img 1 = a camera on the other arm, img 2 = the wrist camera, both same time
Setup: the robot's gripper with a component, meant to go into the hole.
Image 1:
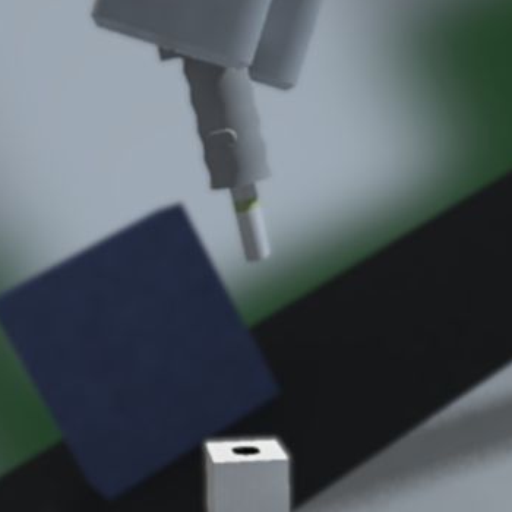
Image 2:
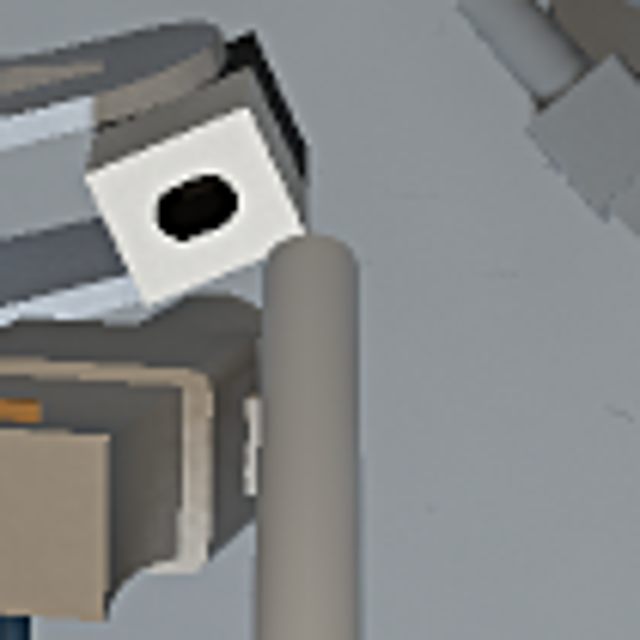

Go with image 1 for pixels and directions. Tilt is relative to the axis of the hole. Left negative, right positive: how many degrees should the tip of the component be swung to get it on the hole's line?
-11.6°
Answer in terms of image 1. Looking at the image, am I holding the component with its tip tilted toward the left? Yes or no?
No
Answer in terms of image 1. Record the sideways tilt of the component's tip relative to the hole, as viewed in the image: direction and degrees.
Right, 11.6°
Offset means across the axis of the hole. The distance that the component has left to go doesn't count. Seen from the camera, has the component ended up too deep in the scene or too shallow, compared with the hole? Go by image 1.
Too deep
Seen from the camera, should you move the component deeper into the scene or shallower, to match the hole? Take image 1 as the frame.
Shallower
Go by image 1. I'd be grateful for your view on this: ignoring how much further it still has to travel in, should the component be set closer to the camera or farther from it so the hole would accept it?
closer
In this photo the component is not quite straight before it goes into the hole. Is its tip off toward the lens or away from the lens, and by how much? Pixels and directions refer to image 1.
Away from the lens, 9.0°
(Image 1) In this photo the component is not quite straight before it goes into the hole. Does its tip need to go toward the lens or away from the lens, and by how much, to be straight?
Toward the lens, 9.0°
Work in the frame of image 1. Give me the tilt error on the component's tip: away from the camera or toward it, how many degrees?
Away from the camera, 9.0°
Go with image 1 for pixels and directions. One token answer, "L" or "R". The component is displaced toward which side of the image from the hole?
R
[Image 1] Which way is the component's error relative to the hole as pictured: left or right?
Right
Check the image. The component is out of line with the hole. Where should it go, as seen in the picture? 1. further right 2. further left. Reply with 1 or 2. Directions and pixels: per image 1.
2
